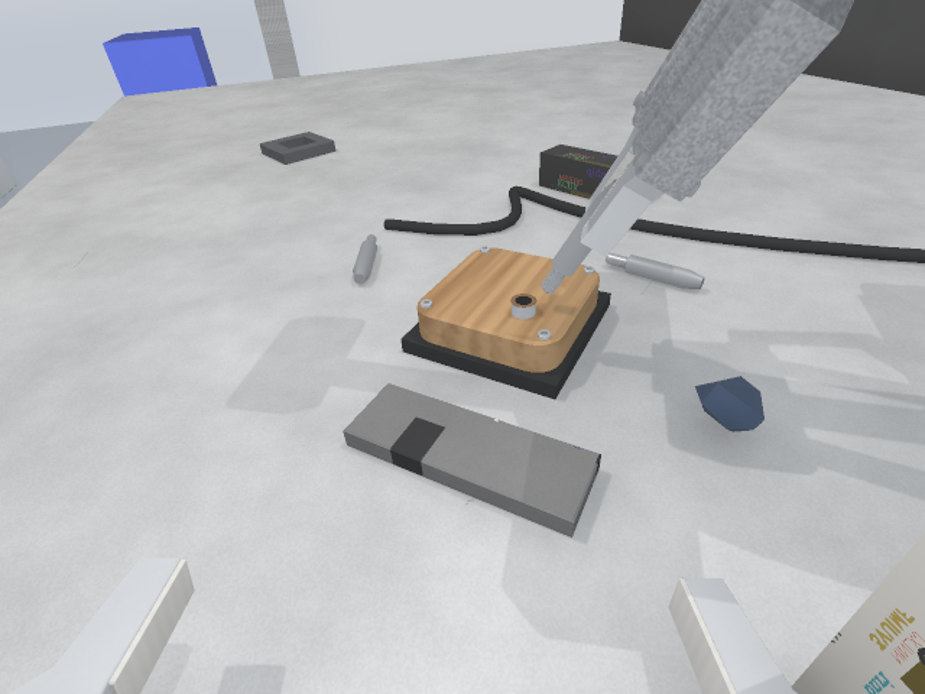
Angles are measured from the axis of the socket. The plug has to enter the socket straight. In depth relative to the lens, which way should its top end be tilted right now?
Away from the lens
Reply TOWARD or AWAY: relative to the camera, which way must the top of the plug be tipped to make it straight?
AWAY
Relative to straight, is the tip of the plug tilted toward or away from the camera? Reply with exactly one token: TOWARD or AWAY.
AWAY
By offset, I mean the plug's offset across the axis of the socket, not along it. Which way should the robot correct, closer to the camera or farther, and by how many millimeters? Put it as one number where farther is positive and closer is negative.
-3.6 mm
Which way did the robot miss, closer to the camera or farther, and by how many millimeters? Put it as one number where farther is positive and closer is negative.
+3.6 mm
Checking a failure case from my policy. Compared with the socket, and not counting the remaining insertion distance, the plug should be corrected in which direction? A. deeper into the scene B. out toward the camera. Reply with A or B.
B
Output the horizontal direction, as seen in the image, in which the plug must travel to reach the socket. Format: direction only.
left
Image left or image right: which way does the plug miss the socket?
Image right
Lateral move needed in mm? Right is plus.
-8.1 mm
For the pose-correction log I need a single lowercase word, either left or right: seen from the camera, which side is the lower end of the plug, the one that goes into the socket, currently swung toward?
left
